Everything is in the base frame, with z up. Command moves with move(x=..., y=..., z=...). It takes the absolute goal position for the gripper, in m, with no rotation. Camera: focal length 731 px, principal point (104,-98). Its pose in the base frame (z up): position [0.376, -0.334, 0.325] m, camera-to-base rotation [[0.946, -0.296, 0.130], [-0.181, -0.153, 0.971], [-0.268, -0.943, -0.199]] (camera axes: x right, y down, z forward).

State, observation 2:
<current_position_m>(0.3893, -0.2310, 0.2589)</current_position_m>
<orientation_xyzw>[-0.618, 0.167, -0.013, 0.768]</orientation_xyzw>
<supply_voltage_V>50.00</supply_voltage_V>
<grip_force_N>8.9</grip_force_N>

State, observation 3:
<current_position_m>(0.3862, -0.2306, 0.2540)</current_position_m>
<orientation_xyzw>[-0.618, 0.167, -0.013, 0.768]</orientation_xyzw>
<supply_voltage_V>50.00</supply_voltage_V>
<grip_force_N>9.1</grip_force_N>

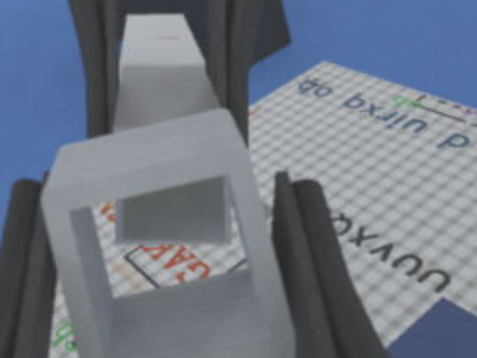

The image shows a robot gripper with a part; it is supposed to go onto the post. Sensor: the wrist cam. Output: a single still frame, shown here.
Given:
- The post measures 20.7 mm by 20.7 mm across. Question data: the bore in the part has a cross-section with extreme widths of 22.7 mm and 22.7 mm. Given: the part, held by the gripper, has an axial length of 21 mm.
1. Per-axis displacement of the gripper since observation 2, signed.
(-0.0031, 0.0004, -0.0049)
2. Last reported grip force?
9.1 N
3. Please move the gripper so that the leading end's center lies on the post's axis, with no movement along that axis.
move(x=0.3883, y=-0.2307, z=0.2549)
